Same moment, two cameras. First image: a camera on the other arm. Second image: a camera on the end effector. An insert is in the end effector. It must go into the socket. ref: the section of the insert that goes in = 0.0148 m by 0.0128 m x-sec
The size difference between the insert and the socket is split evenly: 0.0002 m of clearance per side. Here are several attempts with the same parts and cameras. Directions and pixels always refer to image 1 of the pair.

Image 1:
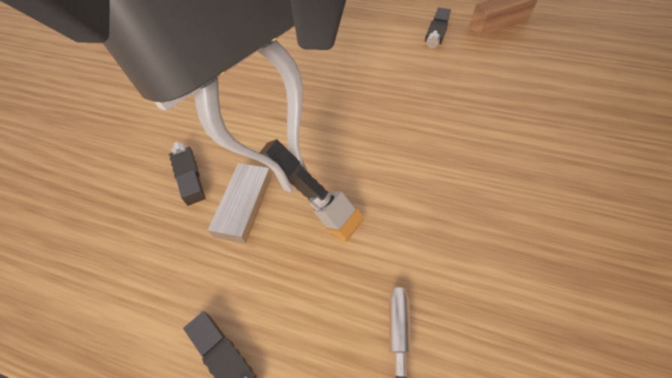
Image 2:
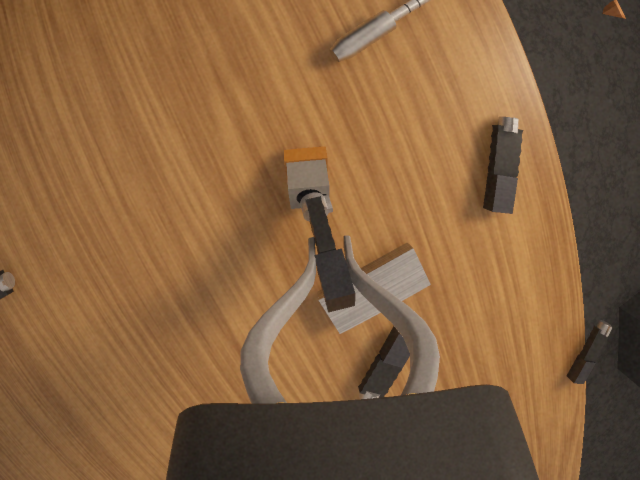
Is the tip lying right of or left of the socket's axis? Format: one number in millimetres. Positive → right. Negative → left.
-2
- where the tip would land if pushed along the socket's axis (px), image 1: (325, 202)
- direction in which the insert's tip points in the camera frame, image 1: [0.65, 0.63, 0.43]

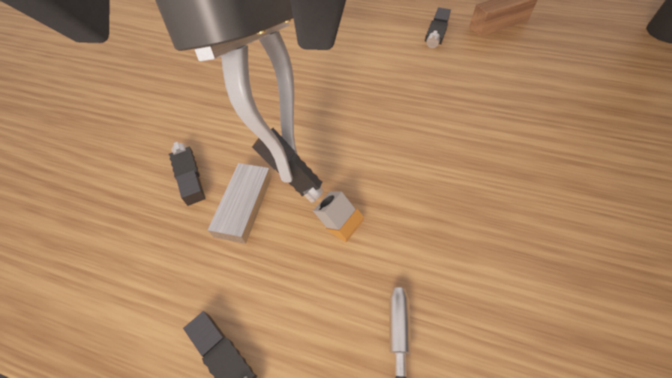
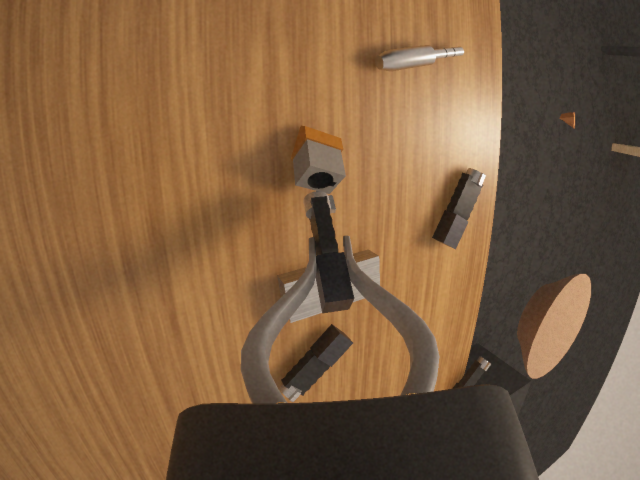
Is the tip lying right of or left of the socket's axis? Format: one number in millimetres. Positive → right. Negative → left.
-2
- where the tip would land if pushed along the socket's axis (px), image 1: (322, 201)
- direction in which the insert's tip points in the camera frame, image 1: [0.61, 0.67, 0.41]

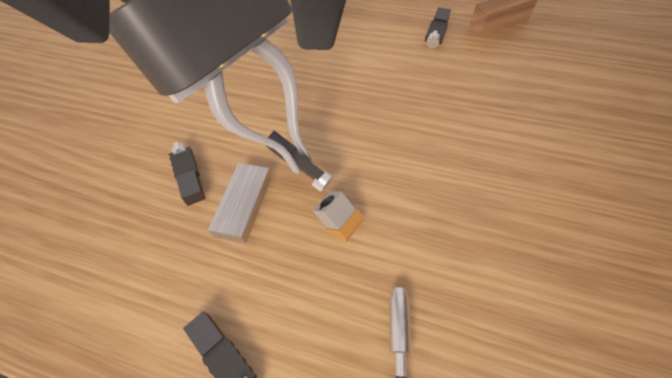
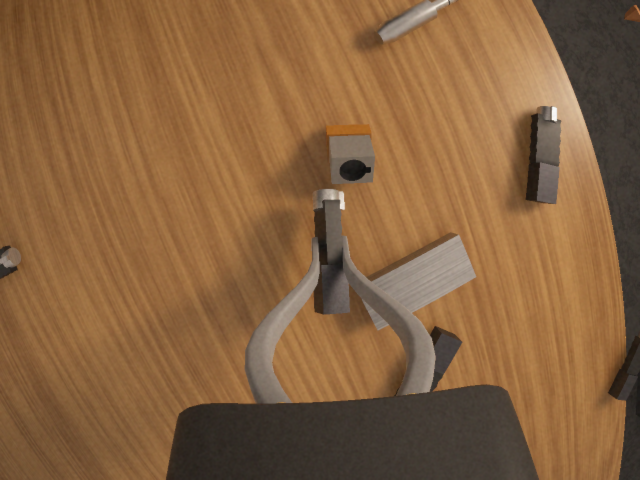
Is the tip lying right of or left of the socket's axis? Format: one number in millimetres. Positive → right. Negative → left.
9
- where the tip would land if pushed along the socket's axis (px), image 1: (332, 188)
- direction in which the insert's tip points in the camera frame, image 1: [0.78, 0.60, -0.16]

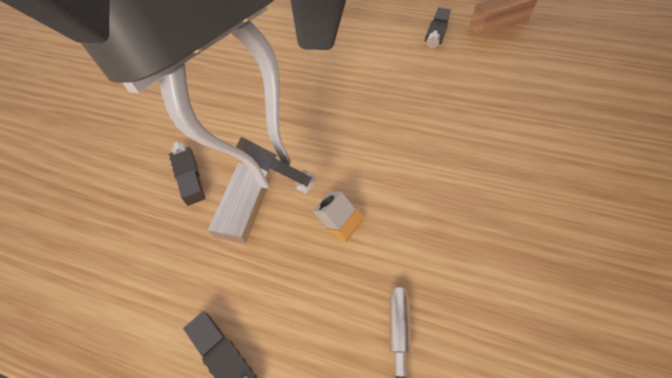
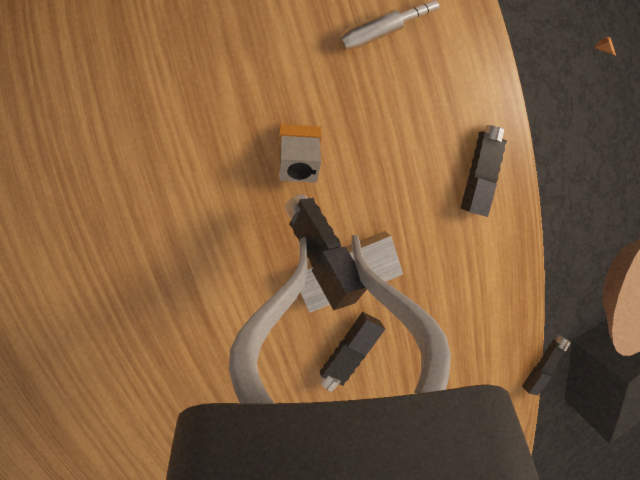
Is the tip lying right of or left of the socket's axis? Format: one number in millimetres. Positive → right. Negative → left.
-1
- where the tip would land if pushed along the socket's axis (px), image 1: (324, 199)
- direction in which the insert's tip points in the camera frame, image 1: [0.75, 0.39, 0.54]
